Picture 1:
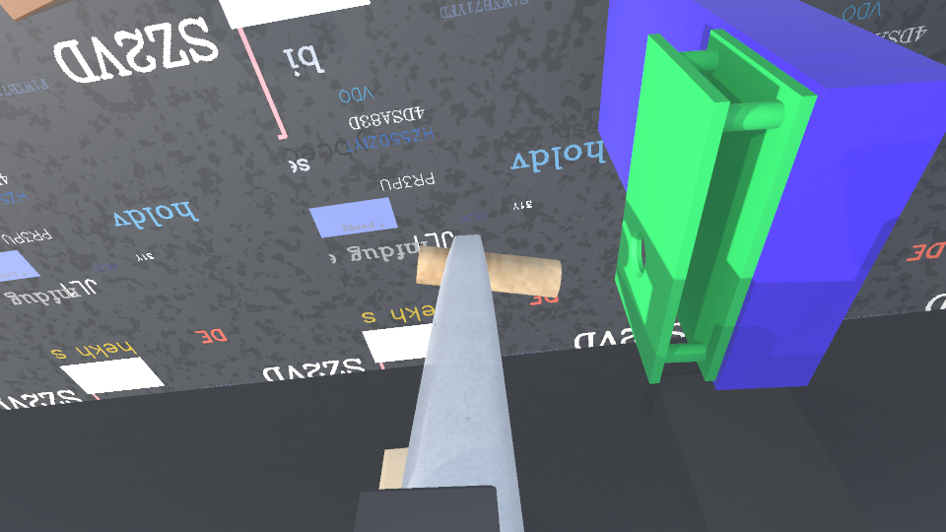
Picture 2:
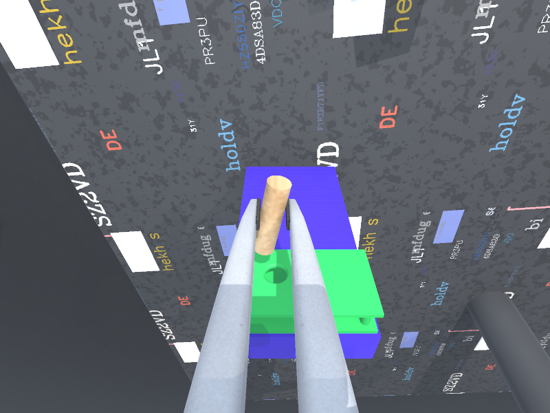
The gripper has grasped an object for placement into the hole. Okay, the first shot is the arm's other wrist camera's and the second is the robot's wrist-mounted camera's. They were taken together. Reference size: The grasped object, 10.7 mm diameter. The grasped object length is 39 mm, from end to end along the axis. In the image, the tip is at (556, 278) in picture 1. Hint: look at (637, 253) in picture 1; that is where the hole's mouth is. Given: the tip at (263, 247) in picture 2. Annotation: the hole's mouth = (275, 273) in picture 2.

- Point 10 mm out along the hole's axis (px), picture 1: (601, 255)
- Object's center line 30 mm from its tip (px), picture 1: (451, 267)
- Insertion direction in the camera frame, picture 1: [1.00, -0.06, -0.05]
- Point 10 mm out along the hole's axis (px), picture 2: (275, 260)
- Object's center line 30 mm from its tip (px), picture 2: (275, 199)
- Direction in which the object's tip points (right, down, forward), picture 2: [-0.19, 0.77, 0.60]
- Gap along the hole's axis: 22 mm
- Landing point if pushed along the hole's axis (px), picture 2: (264, 276)
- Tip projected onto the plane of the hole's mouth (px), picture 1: (636, 274)
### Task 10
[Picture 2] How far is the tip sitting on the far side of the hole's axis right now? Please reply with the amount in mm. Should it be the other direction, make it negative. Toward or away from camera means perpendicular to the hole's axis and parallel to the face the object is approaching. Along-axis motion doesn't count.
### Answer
-2
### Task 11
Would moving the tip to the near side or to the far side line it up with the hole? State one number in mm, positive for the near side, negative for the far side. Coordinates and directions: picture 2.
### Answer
-2
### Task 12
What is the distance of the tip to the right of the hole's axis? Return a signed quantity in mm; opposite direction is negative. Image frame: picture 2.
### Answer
-6
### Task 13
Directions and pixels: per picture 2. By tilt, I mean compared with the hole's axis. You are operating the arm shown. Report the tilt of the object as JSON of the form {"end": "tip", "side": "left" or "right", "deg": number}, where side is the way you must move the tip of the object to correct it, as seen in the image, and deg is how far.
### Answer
{"end": "tip", "side": "right", "deg": 11}
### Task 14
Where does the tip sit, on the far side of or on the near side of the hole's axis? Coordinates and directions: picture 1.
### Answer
Far side
